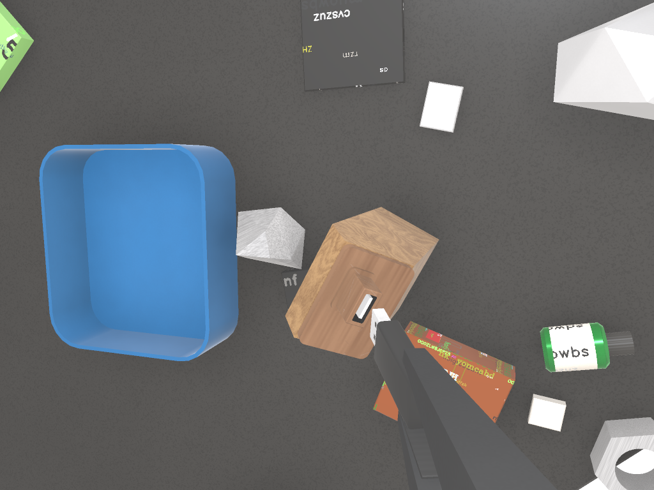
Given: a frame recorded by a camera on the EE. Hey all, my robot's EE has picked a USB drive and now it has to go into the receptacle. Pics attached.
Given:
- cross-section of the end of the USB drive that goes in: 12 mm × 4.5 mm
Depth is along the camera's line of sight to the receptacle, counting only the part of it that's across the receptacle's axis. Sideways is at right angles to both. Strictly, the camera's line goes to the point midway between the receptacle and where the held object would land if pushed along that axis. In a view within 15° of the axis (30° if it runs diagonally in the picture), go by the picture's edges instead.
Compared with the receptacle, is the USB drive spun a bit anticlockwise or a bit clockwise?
anticlockwise
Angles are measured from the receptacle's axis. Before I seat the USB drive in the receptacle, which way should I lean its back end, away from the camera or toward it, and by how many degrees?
Away from the camera, by 4.8 degrees.
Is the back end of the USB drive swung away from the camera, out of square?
No
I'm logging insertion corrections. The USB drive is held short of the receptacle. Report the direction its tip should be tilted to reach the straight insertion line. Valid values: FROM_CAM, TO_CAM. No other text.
TO_CAM
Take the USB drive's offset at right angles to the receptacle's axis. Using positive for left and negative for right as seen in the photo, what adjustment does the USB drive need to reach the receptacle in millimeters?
+1 mm
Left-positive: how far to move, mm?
1 mm
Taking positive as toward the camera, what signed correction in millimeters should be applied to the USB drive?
-1 mm
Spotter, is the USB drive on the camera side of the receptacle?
Yes
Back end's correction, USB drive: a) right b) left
a
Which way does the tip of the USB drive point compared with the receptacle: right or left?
Right
